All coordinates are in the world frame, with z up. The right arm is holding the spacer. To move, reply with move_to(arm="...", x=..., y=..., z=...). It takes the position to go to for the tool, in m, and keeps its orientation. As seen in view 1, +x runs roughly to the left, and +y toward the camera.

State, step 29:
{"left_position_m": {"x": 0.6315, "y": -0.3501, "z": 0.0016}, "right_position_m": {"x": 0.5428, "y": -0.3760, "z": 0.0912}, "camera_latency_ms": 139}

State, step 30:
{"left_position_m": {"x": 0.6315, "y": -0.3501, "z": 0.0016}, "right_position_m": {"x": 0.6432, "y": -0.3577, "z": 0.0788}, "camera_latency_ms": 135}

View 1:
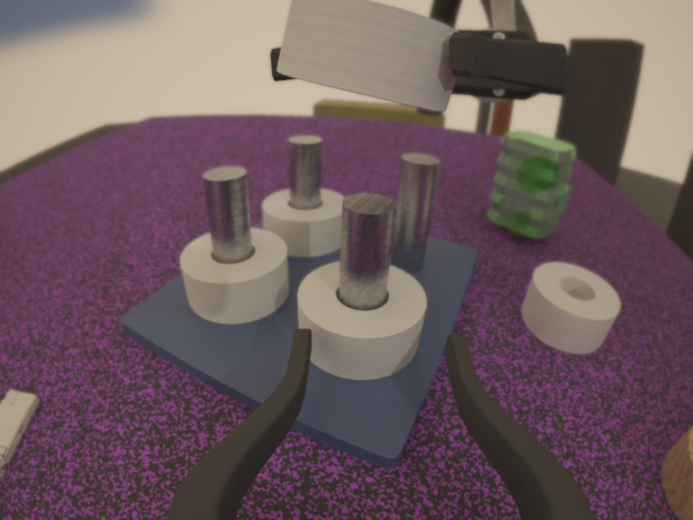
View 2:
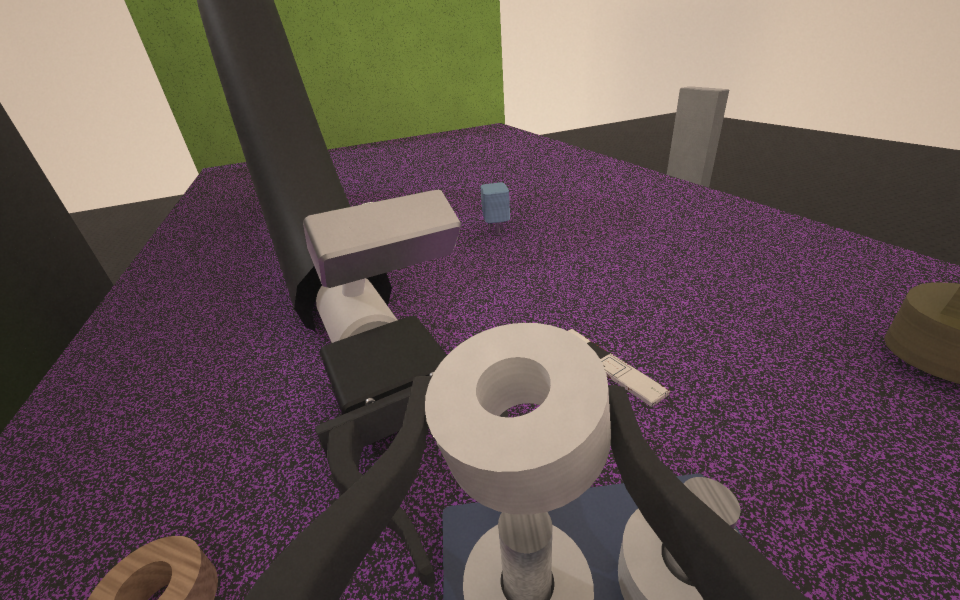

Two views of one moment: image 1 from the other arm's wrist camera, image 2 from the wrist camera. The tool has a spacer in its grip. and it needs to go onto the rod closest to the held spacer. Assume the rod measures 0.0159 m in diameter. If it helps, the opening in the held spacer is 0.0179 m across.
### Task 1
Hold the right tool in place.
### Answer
move_to(arm="right", x=0.6432, y=-0.3577, z=0.0788)

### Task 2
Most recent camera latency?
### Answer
135 ms

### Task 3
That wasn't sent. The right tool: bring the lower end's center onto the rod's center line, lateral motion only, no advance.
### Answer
move_to(arm="right", x=0.6392, y=-0.3622, z=0.0788)
